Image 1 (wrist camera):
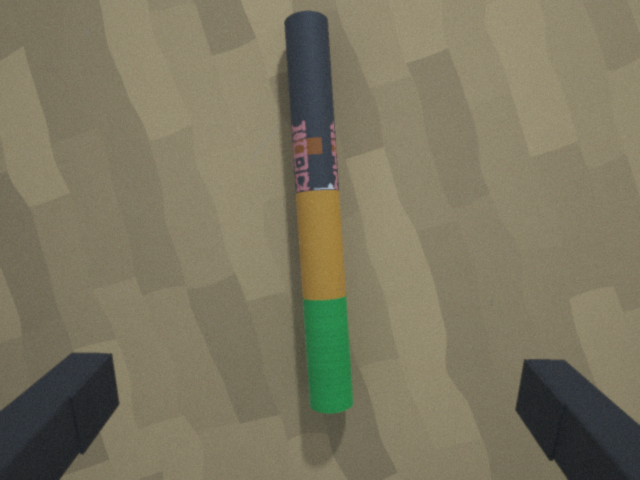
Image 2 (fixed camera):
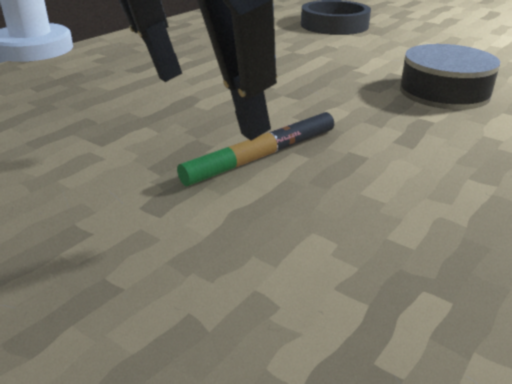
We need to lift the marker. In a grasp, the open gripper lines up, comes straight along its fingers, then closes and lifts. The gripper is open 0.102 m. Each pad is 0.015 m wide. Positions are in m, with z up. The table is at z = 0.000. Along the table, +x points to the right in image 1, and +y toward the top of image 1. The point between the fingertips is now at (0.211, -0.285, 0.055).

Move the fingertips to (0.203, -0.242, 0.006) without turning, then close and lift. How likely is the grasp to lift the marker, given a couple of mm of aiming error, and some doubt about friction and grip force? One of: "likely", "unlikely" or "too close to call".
likely

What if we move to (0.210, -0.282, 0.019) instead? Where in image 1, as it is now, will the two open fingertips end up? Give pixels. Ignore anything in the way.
(167, 333) and (466, 337)

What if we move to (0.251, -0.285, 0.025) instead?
(287, 345) and (597, 350)

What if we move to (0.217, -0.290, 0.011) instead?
(194, 349) and (476, 353)
